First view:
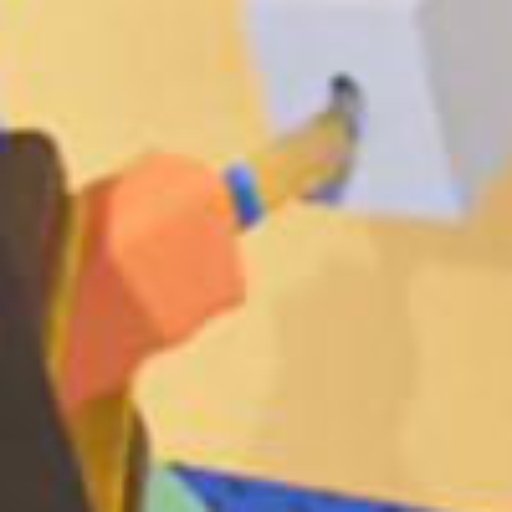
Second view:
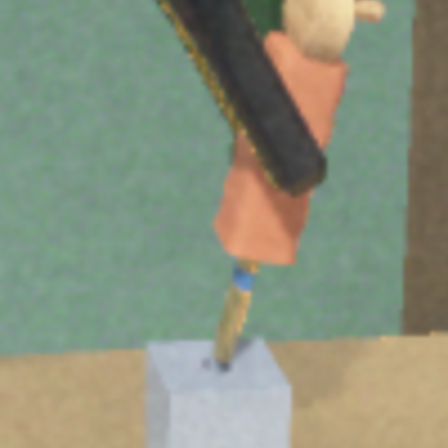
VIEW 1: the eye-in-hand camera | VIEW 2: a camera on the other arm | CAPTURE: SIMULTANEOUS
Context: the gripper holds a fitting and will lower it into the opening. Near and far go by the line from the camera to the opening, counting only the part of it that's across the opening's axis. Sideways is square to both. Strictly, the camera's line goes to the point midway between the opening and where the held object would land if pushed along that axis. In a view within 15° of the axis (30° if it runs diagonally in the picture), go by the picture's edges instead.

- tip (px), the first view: [339, 134]
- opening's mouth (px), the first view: [348, 109]
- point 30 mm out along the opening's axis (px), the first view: [104, 375]
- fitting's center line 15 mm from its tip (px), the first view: [181, 233]
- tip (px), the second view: [221, 355]
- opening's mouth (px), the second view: [216, 364]
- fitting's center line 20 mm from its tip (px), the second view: [267, 193]
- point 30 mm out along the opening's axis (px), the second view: [220, 107]
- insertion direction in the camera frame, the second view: [0.03, 0.90, 0.43]
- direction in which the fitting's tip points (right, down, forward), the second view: [-0.21, 0.86, 0.47]
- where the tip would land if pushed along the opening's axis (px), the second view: [221, 358]
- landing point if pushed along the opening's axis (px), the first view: [342, 131]

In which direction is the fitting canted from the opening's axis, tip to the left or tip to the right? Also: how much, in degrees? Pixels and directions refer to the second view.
14° left

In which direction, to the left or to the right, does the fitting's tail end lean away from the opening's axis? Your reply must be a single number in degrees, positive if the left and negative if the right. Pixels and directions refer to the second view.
-14

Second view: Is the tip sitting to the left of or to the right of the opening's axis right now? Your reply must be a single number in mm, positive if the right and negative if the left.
+1

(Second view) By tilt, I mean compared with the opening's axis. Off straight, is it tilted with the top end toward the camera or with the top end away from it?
Top toward

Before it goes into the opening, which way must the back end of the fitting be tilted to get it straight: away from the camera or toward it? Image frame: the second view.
The back end must be tilted 2° away from the camera.

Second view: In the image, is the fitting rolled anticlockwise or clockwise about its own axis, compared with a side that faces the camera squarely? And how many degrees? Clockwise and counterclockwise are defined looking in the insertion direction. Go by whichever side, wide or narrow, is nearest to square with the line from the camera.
Unclear from this view: somewhere between 8° anticlockwise and 59° anticlockwise. A closer look or another angle would help.

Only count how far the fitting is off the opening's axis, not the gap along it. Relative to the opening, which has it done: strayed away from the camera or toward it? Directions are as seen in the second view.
away

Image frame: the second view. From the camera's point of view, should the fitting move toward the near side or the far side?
Toward the near side.
